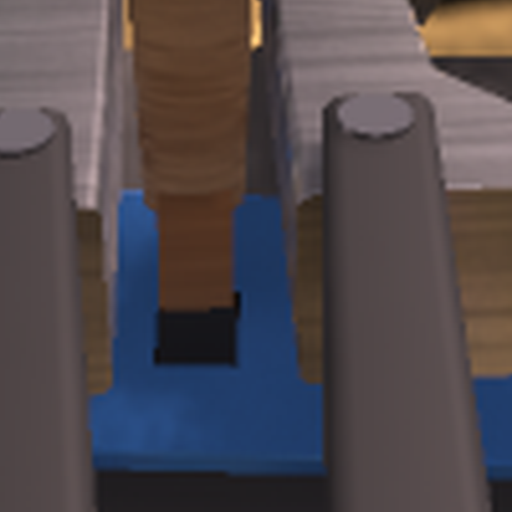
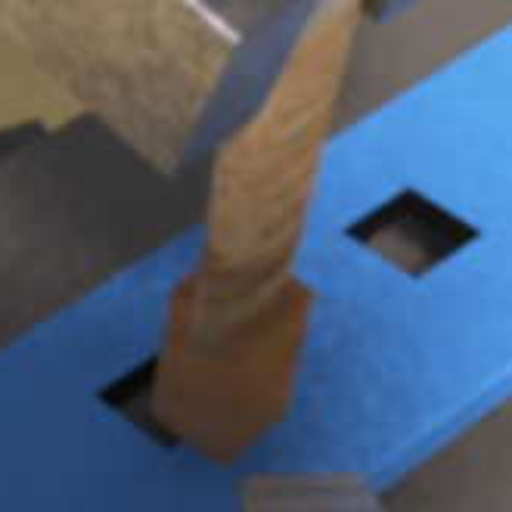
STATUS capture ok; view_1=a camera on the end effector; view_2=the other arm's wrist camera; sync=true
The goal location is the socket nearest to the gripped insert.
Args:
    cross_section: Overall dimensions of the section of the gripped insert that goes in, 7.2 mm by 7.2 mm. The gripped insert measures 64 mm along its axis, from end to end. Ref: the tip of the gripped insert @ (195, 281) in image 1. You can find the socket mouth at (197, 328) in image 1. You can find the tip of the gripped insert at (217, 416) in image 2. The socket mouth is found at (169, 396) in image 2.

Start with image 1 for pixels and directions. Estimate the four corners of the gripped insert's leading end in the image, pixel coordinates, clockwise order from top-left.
(159, 255), (229, 252), (232, 308), (160, 311)
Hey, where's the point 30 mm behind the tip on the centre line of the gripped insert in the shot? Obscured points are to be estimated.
(191, 59)
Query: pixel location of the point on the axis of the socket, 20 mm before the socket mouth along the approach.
(191, 213)
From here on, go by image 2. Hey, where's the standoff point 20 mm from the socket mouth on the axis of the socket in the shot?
(170, 193)
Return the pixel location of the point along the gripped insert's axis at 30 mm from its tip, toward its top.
(274, 135)
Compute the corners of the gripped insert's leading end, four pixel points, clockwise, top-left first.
(149, 414), (212, 362), (284, 417), (221, 471)
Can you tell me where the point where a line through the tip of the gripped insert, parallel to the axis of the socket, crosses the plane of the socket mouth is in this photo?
(216, 424)
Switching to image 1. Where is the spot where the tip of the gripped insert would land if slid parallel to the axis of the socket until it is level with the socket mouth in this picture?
(195, 286)
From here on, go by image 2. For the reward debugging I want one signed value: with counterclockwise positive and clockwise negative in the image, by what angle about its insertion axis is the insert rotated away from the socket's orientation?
5°
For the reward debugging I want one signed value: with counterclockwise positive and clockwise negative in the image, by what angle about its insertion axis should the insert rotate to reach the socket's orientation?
-5°
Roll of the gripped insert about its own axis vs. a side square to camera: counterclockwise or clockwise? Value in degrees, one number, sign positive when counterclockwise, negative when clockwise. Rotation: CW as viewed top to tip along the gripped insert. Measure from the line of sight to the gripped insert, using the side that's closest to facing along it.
-32
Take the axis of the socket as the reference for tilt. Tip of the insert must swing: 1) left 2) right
2
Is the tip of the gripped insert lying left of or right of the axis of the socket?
Right
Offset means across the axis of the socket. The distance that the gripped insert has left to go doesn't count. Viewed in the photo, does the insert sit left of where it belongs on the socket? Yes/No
No
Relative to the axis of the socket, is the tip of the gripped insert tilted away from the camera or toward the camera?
Away
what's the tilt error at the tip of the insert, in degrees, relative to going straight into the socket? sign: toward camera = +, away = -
-7°
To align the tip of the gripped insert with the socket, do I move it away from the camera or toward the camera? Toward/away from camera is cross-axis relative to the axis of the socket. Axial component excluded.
Away
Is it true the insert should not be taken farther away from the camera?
No
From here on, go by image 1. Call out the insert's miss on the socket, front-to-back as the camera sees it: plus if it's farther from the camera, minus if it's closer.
+4.6 mm
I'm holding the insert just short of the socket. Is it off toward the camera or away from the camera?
It's off away from the camera.
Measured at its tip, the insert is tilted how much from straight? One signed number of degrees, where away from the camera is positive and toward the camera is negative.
-9°
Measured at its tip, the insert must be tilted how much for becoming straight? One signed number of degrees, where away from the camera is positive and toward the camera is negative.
+9°
